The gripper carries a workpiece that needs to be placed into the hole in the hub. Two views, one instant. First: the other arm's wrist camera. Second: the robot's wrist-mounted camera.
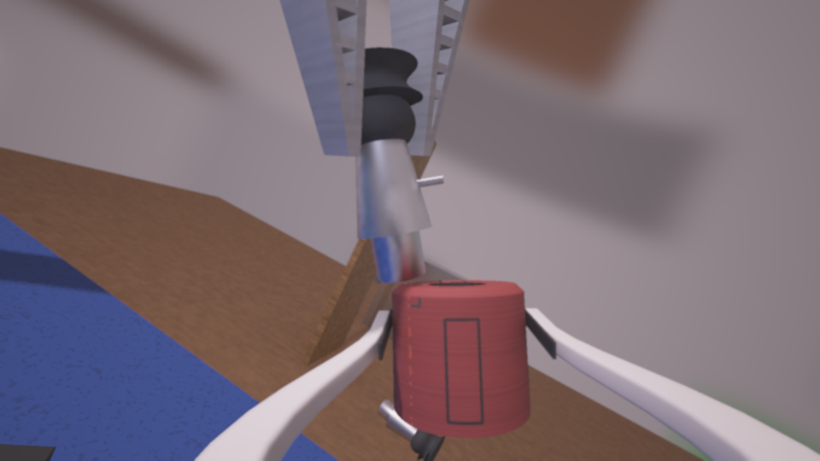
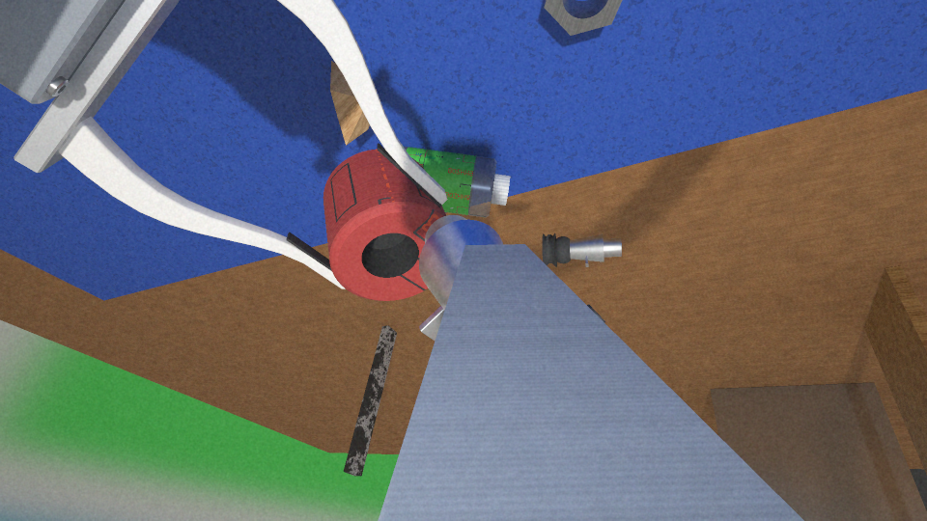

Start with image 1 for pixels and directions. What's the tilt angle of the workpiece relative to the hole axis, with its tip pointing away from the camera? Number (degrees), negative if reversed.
10
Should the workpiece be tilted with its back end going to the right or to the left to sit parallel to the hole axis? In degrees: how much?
Right, 7°
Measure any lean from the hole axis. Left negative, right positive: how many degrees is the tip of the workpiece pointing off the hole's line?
7°
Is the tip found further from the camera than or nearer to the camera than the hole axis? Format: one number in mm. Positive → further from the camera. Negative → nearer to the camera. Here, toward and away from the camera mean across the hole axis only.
8
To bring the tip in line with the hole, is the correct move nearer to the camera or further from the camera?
Nearer
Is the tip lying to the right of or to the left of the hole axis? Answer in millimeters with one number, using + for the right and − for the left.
-18
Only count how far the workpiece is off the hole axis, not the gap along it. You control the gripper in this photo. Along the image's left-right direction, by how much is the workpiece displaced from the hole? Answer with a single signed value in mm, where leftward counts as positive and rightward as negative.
+18 mm
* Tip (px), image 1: [402, 276]
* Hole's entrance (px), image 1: [456, 284]
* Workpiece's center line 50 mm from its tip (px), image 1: [378, 129]
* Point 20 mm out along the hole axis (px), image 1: [454, 220]
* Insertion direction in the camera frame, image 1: [0.02, 1.00, -0.09]
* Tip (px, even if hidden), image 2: [449, 238]
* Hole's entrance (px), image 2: [390, 256]
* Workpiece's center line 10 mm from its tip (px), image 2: [457, 252]
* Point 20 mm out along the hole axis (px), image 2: [402, 299]
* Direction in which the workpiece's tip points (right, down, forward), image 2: [-0.26, -0.47, 0.84]
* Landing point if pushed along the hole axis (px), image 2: [447, 233]
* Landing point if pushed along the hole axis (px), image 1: [402, 283]
